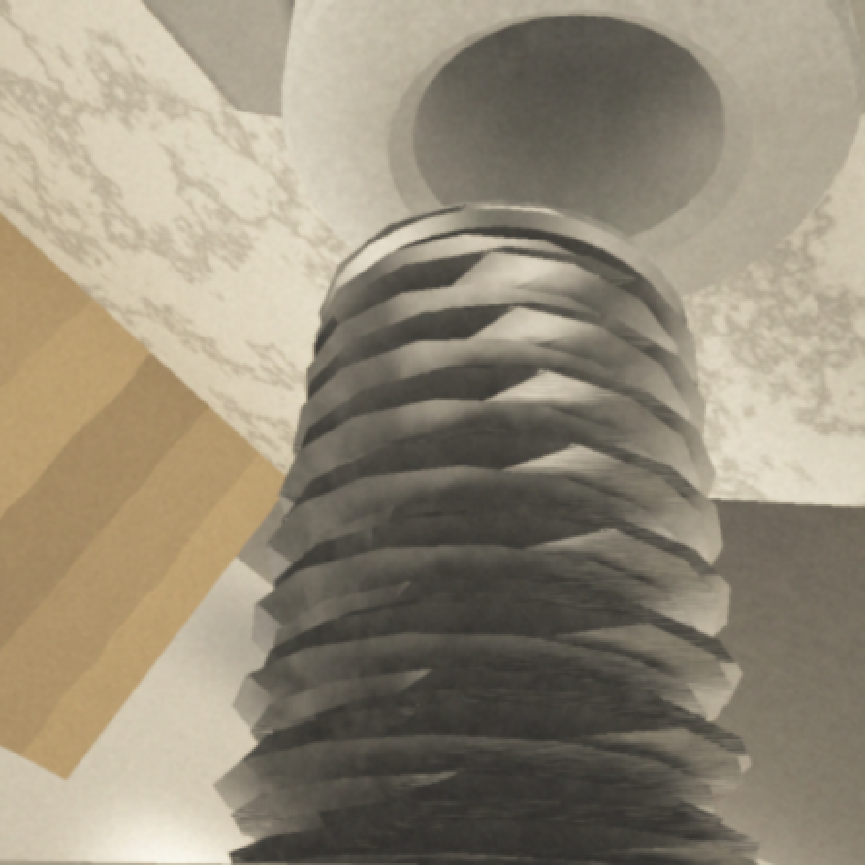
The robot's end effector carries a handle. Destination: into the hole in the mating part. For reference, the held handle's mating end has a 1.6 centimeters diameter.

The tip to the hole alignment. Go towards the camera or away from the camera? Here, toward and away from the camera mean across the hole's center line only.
away
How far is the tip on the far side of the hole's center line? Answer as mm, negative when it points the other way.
-5
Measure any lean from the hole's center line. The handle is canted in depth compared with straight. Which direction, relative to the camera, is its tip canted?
Away from the camera
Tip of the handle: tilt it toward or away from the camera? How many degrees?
Toward, 11.4°
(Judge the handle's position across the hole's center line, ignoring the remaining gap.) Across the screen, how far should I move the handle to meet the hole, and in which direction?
3 mm to the right
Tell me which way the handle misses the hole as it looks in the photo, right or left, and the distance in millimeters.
Left, 3 millimeters
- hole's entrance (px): (568, 168)
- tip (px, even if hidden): (505, 341)
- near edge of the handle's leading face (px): (497, 202)
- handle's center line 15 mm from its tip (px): (493, 679)
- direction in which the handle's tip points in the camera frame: [0.01, -0.83, 0.56]
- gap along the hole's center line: 14 mm
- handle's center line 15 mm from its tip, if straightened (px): (501, 700)
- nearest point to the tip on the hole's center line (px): (574, 393)
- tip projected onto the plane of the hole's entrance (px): (508, 98)
